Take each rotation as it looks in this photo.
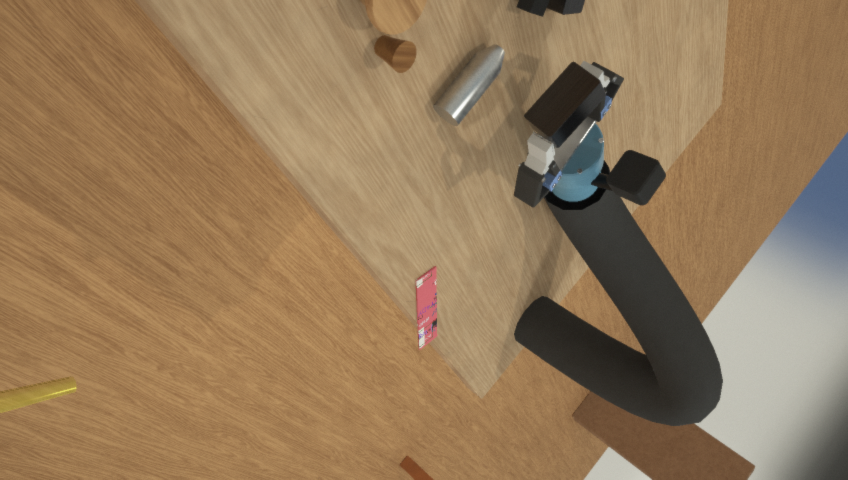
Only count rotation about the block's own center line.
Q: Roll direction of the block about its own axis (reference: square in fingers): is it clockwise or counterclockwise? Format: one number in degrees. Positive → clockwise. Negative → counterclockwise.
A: 10
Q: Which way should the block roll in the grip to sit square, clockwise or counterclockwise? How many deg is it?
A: 10° counterclockwise
